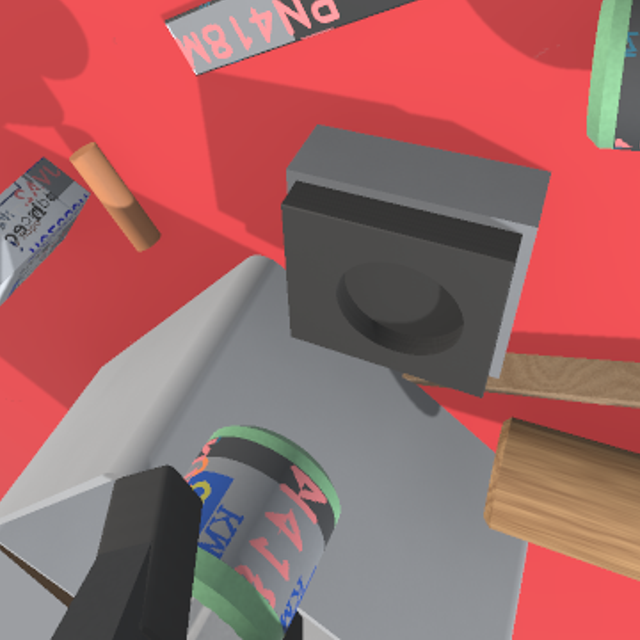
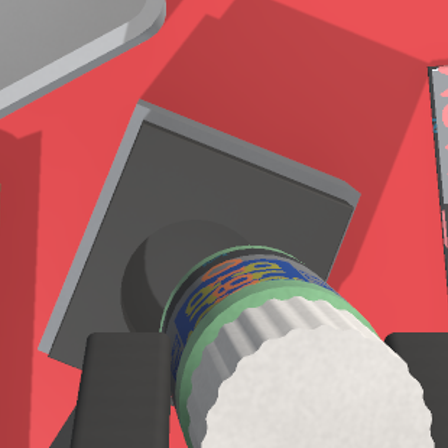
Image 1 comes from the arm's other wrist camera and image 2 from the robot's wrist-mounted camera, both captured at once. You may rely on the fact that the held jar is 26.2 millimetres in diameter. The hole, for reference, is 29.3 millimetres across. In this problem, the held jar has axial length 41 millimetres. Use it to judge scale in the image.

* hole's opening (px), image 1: [397, 310]
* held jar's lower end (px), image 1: [277, 470]
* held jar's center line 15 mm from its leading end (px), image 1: [234, 544]
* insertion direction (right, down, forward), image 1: [0.40, -0.62, 0.68]
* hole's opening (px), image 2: [195, 294]
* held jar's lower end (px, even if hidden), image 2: [246, 332]
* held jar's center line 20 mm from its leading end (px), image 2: [275, 378]
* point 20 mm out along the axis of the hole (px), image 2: [198, 325]
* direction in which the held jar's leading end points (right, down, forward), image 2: [-0.14, 0.05, 0.99]
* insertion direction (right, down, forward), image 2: [-0.04, 0.03, 1.00]
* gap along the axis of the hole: 45.9 mm
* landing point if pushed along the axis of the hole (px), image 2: [226, 260]
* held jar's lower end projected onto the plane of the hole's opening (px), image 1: [361, 290]
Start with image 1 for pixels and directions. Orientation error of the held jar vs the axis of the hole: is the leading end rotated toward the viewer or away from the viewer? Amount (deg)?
4.4 deg away
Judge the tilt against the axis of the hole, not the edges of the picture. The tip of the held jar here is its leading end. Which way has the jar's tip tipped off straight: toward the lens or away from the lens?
Away from the lens, by 4.4°.
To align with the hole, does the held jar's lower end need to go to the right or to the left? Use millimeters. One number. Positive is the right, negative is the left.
9.0
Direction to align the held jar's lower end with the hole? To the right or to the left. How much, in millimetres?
9.0 mm right
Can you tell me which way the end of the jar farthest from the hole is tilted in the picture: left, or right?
Left
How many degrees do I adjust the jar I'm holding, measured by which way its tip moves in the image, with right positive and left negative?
-4.1°
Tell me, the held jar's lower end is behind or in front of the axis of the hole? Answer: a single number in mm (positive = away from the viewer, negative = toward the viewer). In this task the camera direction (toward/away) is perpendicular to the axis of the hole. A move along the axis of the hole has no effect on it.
-1.3
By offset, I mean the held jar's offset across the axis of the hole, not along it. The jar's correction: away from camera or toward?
Away from the camera.
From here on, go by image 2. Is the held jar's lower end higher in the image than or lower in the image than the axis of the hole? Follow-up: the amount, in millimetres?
6.6 mm higher
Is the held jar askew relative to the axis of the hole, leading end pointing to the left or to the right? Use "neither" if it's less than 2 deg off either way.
left
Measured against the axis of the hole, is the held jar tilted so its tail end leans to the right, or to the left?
right
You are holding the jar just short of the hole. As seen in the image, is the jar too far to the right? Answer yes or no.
Yes
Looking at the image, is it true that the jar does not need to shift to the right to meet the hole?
Yes
